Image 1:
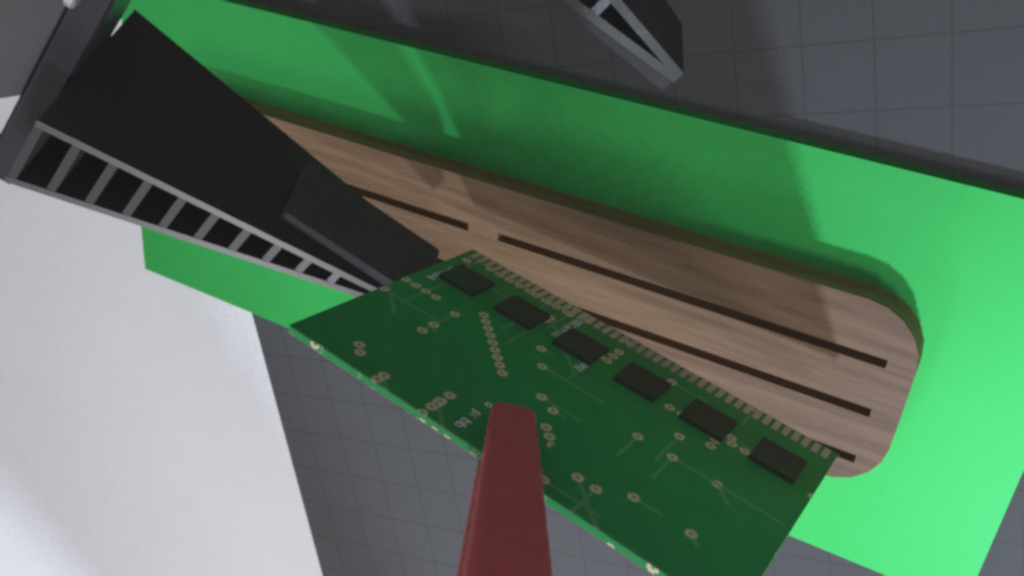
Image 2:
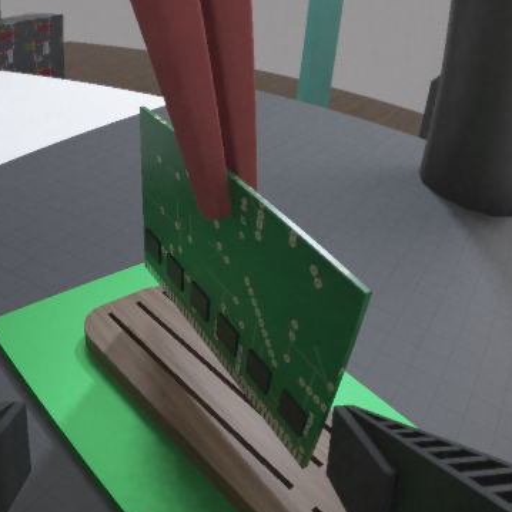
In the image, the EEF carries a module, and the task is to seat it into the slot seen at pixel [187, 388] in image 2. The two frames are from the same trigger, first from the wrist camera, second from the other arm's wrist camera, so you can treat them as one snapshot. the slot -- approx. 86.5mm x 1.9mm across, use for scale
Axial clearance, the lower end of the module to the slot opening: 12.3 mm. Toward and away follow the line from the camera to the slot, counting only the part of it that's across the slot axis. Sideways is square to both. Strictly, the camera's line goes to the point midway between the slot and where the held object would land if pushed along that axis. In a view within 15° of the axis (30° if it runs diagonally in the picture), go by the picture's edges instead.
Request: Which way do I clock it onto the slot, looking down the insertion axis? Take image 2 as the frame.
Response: Counterclockwise

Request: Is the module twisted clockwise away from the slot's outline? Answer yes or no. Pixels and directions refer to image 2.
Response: Yes

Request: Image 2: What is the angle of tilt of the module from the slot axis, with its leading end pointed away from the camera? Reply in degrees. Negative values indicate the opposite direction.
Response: 6

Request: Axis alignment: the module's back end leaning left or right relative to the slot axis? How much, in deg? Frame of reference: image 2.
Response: Left, 2°

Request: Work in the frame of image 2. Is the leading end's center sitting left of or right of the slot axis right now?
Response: Right

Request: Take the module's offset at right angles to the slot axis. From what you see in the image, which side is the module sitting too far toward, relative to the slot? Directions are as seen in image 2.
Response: The right

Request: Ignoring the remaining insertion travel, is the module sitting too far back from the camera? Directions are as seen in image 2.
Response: Yes.

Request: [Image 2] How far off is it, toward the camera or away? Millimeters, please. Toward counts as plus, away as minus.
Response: -4 mm
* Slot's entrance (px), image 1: (675, 295)
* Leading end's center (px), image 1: (639, 346)
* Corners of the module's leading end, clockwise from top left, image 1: (480, 253), (828, 448), (825, 454), (479, 259)
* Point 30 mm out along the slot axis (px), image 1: (617, 356)
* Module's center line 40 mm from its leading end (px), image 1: (540, 419)
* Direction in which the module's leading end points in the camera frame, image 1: [0.53, -0.26, 0.81]
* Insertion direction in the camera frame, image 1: [0.49, -0.37, 0.79]
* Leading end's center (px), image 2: (214, 351)
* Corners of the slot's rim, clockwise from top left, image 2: (109, 316), (114, 314), (290, 481), (284, 485)
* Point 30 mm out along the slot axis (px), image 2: (194, 307)
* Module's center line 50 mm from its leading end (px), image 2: (227, 198)
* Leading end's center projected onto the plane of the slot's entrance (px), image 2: (210, 382)
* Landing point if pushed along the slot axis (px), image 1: (661, 322)
